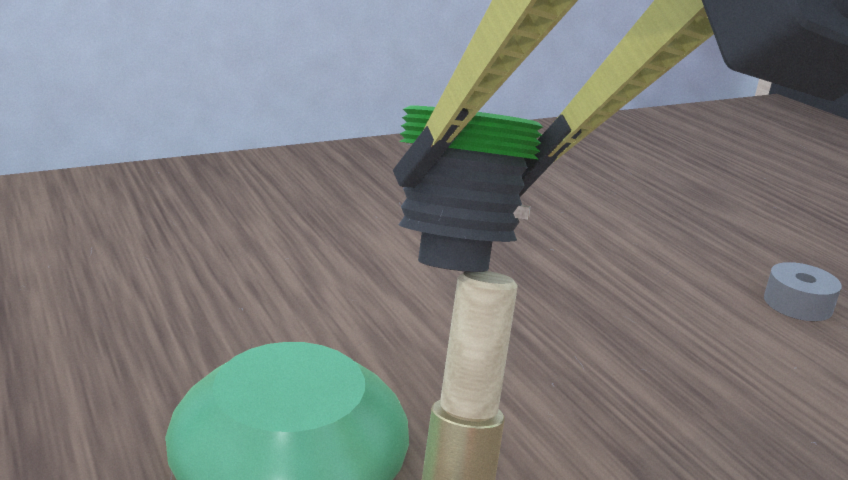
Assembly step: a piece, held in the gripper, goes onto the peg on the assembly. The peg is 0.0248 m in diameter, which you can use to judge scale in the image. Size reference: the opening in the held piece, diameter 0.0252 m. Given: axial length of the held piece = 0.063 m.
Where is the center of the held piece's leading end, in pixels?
[453, 265]
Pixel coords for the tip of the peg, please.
[488, 276]
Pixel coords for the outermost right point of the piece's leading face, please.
[488, 270]
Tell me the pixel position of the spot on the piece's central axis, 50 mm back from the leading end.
[469, 145]
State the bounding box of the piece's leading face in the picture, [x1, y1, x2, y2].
[418, 259, 488, 272]
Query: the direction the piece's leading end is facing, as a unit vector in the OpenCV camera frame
[-0.13, 0.99, 0.11]
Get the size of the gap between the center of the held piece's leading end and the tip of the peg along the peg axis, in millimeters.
1.4 mm
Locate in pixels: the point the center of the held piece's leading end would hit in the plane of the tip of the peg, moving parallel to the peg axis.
[452, 268]
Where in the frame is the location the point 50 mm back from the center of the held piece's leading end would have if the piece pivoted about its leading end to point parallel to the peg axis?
[469, 146]
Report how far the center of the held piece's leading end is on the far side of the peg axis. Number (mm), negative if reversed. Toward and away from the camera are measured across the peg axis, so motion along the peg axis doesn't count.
+5.5
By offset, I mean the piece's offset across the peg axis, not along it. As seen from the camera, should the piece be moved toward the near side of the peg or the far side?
near
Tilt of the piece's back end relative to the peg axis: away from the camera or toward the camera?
Away
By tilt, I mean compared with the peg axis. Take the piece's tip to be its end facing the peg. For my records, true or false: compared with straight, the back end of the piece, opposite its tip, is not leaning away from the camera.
False
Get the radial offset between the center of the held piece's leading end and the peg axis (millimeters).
16.0 mm
